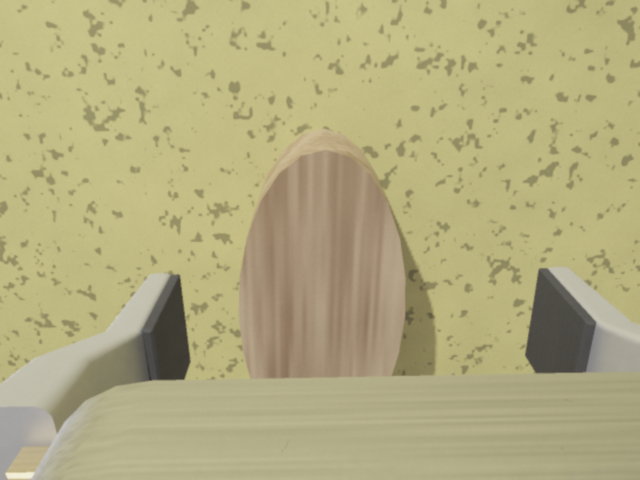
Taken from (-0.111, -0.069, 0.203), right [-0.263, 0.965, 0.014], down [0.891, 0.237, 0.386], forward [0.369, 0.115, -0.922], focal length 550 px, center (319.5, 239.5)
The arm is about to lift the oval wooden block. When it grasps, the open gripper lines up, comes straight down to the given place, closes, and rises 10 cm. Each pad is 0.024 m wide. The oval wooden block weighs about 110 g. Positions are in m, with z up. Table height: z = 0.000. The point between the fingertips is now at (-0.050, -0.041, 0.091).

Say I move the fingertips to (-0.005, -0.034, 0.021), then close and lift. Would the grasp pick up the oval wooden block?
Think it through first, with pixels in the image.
Open fingertips: (222, 328) and (434, 325)
Their height above the table: 0.021 m
Way in: clear.
The fingers overlap it by 0.012 m from their tips.
Width at the pads: 0.058 m
Once gripped, the pads press on it head-on.
Weight: about 110 g
Center of mass: (321, 293), 0.012 m horizontally from the middle of where it's gripped
The pads can hold that.
Answer: Yes
